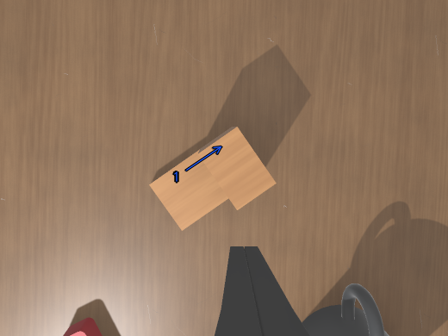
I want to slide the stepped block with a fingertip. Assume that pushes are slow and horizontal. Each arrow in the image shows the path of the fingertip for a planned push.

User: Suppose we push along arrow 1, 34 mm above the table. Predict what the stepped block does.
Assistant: It slides, and turns clockwise by about 25° (seen from above).
